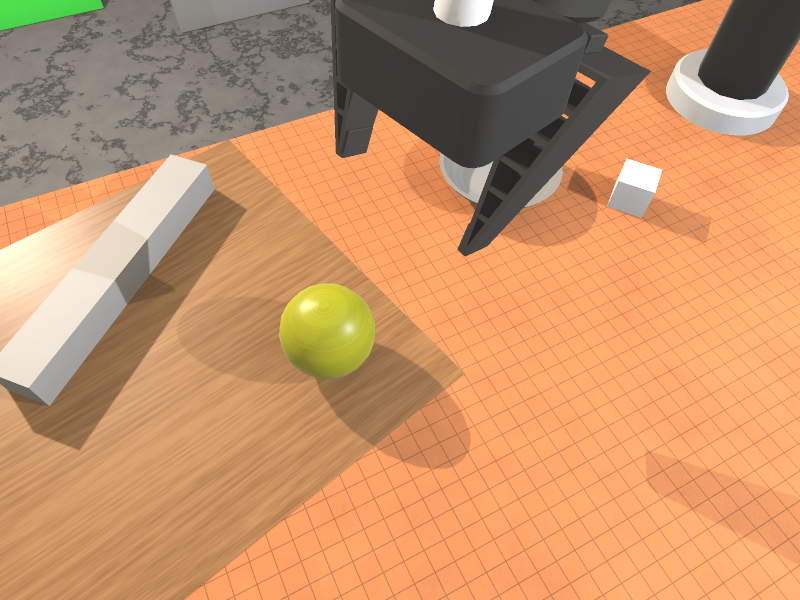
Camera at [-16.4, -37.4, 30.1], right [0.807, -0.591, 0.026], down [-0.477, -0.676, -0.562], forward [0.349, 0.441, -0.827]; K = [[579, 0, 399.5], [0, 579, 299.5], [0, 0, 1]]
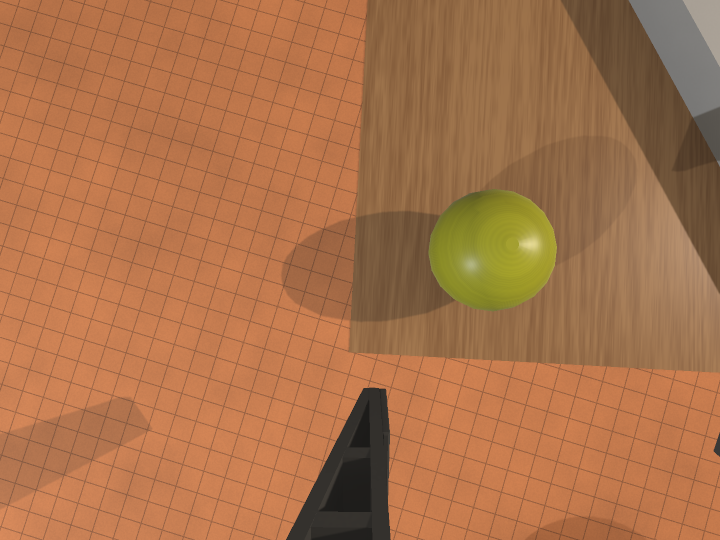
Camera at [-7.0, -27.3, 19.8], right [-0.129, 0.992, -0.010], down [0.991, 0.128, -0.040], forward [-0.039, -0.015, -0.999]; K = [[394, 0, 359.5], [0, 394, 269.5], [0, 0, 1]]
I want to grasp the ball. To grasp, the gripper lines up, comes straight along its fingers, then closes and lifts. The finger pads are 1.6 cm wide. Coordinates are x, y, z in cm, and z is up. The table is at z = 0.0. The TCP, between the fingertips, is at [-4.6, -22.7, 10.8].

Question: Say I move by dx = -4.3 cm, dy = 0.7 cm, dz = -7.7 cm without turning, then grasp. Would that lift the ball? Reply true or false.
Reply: true
